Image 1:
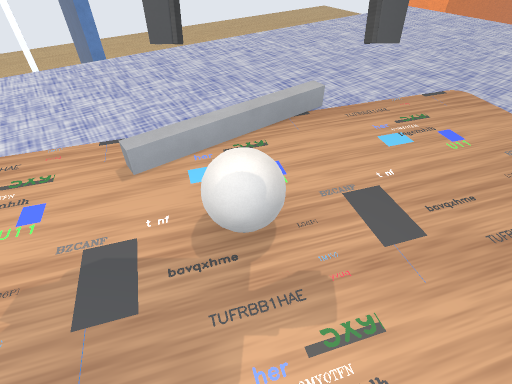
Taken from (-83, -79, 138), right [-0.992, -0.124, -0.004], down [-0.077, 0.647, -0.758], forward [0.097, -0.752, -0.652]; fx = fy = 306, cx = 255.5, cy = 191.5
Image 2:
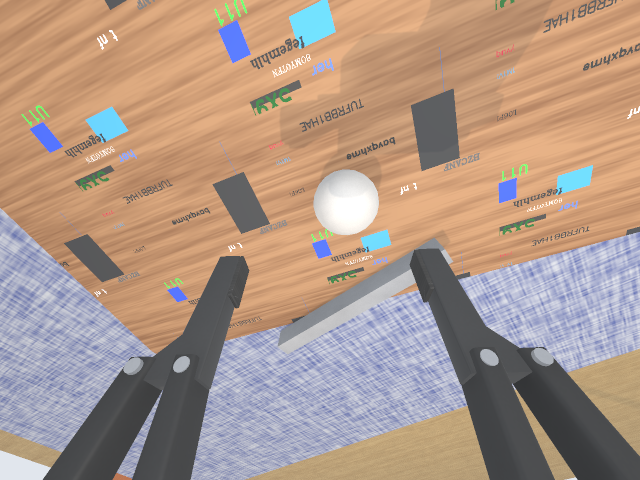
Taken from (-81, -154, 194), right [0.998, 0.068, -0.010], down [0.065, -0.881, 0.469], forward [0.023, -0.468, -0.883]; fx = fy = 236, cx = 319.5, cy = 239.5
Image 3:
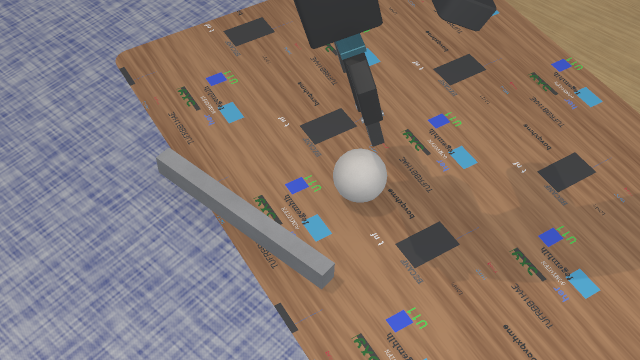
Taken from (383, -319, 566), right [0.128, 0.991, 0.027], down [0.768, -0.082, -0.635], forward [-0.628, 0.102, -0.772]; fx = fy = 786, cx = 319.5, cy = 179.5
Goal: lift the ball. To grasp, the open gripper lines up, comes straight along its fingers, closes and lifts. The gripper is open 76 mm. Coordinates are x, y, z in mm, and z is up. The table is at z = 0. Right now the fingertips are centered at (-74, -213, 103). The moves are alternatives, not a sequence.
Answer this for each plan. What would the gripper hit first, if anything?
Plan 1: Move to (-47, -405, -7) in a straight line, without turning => The solid steel bar
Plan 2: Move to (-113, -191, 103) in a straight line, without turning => Nothing
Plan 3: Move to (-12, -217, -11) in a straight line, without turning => The ball
